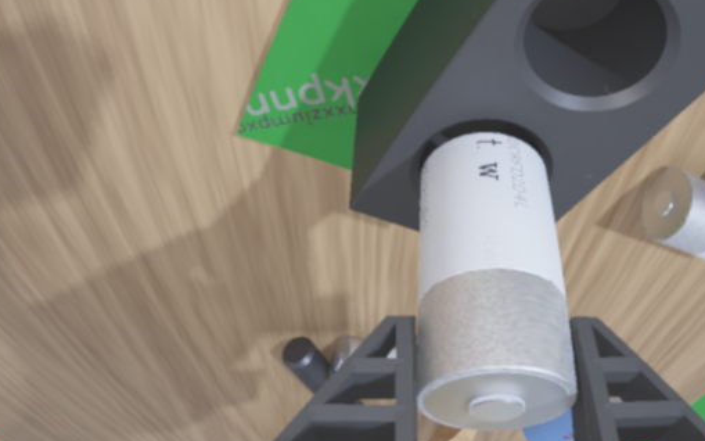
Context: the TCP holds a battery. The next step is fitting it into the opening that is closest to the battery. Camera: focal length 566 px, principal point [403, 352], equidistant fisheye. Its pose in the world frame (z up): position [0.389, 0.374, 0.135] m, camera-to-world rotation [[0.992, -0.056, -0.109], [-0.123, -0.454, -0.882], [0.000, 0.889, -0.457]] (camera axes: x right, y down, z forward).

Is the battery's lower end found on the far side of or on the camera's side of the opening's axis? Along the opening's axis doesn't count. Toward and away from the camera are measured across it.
Camera's side
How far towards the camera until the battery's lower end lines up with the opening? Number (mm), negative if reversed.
-1.7
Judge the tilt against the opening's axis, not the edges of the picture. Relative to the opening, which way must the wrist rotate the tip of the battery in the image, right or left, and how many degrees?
Left, 1.8 degrees
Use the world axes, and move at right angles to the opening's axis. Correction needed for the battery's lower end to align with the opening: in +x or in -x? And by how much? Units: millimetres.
0.1 mm -x
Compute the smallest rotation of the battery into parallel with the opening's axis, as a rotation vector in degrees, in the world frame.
[1, 2, 0]
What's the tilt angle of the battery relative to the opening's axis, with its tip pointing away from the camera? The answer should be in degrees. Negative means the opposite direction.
1.0
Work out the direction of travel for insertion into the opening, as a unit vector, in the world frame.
[0.00, 0.00, -1.00]
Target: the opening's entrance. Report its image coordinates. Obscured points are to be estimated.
[481, 174]
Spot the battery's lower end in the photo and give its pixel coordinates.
[483, 179]
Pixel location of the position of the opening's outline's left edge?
[419, 181]
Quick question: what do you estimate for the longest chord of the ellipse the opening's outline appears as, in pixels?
125
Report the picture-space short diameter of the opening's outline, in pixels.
88
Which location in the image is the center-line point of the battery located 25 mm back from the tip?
[490, 276]
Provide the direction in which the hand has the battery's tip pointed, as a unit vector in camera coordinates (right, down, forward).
[0.03, -0.88, 0.47]
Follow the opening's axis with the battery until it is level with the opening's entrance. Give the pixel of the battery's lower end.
[482, 168]
